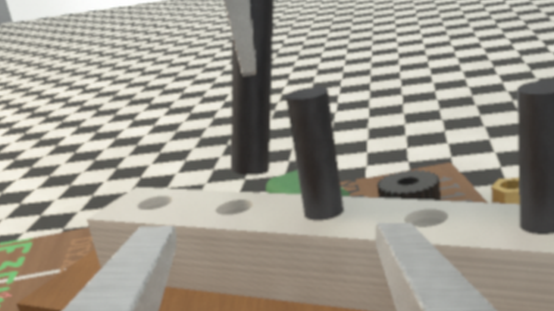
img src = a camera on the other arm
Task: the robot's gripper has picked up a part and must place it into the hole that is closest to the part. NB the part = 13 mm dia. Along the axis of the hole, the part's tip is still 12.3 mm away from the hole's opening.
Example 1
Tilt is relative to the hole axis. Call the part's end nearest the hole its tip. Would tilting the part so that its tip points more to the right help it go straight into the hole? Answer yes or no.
yes

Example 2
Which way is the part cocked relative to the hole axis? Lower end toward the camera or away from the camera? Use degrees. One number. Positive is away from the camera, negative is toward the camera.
-2
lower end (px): (250, 169)
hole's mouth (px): (234, 207)
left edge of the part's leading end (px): (230, 169)
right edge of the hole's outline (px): (253, 203)
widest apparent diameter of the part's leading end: 38 px
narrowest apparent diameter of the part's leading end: 11 px
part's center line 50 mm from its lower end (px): (252, 15)
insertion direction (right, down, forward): [0.15, 0.88, 0.45]
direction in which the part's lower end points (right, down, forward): [-0.04, 0.92, 0.39]
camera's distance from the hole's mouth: 26.4 cm
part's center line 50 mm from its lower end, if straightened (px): (221, 19)
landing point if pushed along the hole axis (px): (256, 203)
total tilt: 11 degrees
